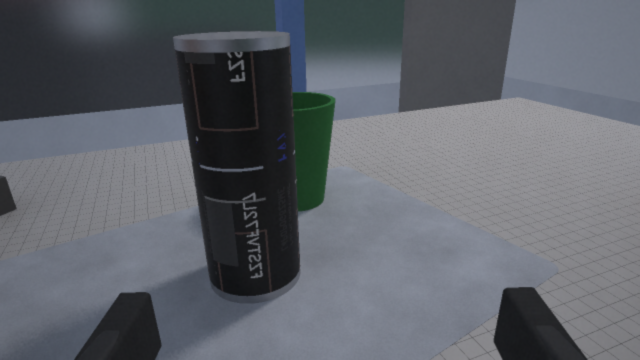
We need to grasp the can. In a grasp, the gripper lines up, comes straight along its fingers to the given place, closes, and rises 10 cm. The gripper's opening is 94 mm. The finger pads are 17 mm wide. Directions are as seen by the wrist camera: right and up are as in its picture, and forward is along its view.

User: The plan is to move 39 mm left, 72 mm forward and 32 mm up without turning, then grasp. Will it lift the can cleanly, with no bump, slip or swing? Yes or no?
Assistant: No
